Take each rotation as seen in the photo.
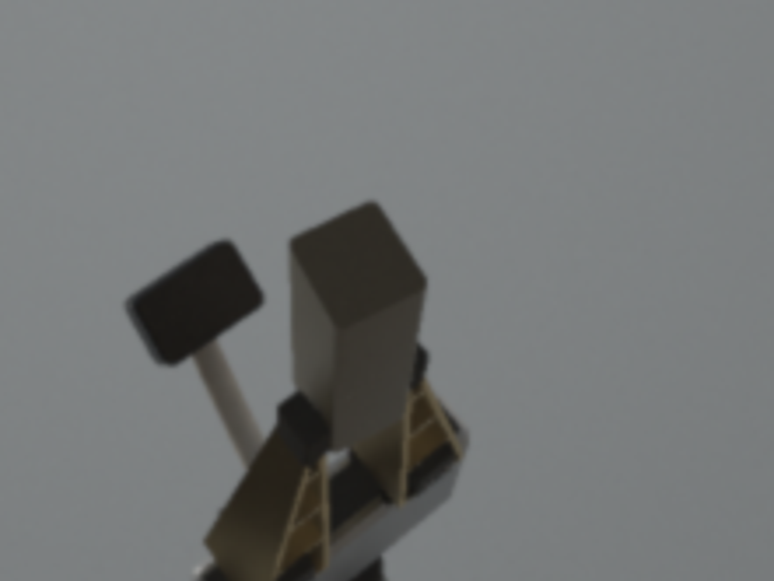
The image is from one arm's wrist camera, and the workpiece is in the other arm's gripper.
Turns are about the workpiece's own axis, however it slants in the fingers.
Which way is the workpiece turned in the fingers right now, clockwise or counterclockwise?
Clockwise
